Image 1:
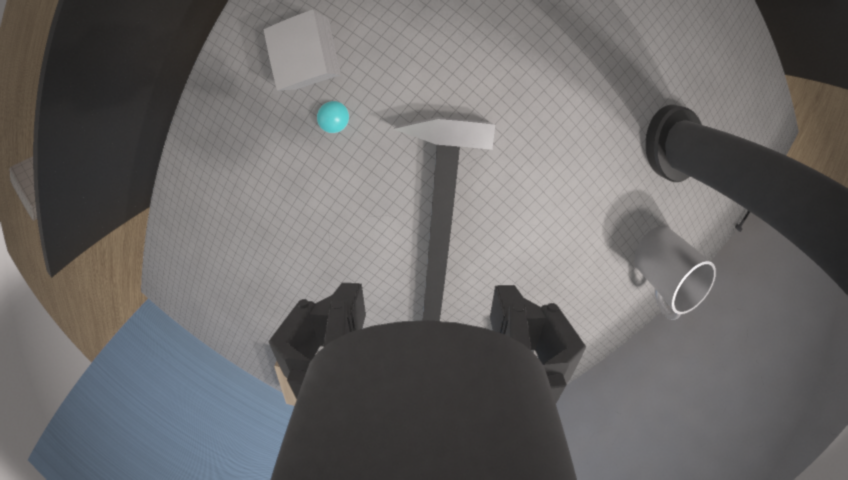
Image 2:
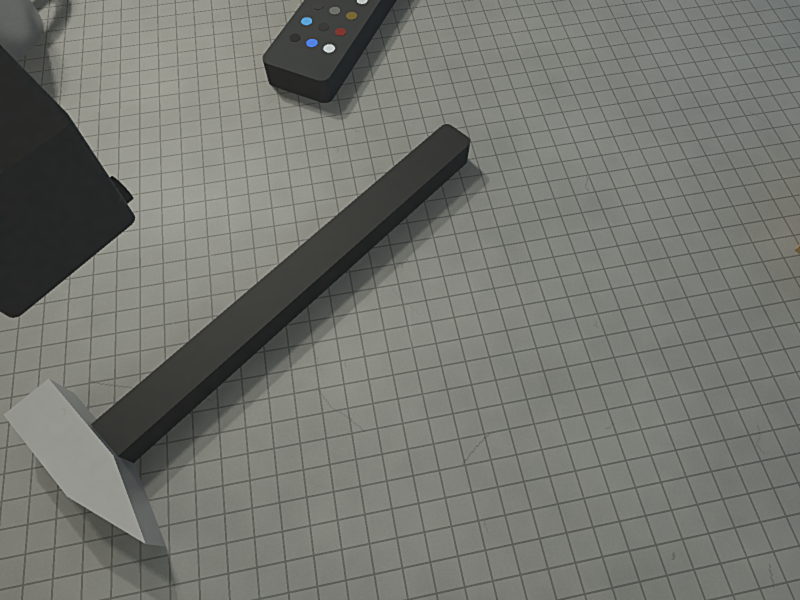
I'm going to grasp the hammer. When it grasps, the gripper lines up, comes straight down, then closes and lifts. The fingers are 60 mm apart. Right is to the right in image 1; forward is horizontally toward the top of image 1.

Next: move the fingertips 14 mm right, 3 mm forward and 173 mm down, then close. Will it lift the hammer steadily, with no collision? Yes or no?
Yes
